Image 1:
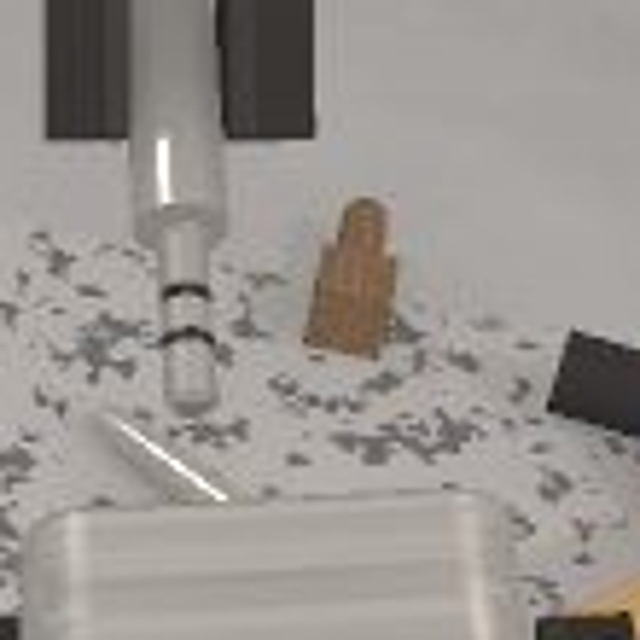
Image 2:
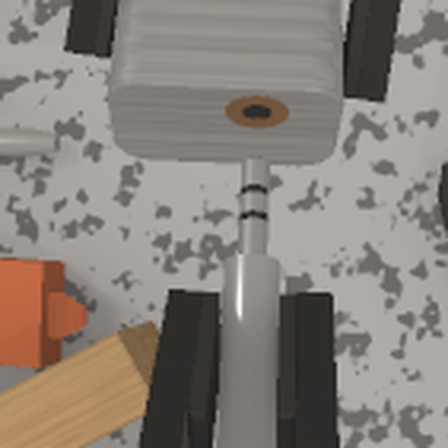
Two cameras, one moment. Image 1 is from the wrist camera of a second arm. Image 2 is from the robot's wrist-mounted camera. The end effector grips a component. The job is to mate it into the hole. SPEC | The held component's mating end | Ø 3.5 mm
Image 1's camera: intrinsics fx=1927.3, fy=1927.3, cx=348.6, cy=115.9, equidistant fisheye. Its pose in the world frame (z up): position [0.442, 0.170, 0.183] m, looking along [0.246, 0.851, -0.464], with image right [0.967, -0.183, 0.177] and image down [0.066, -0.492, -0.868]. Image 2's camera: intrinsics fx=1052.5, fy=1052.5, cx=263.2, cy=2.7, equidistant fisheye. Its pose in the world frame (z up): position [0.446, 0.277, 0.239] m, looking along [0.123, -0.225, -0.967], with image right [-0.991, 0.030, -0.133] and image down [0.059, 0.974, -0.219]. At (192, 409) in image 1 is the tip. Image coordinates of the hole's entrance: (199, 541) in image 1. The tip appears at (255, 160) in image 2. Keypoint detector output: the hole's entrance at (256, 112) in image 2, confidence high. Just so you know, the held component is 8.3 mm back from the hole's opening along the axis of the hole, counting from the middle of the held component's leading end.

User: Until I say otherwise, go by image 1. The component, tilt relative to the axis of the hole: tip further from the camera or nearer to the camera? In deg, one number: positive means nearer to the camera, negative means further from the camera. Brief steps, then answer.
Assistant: Tip at (192, 409)
30 mm back along its center line: (170, 49)
If it were straight, that would be at (170, 49)
The difference has a component of 0.0 px further from the camera
At about 8.64 px/mm, that's 0.0 / 8.64 = 0.0 mm
Its rear end leans asin(0.0 / 30) = 0° that way
=> 0
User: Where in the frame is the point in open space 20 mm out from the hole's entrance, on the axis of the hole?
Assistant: (182, 277)
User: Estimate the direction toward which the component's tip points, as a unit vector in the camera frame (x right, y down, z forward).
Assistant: [0.10, 0.79, -0.60]
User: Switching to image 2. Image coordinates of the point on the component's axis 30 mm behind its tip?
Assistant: (248, 392)
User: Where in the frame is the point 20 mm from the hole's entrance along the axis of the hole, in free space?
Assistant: (252, 253)
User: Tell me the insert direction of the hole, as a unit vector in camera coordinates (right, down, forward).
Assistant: [0.02, -0.81, 0.59]
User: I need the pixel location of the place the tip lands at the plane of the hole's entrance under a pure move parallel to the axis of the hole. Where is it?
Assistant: (257, 103)
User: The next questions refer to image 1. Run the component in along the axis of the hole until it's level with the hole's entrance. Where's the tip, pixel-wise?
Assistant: (199, 526)
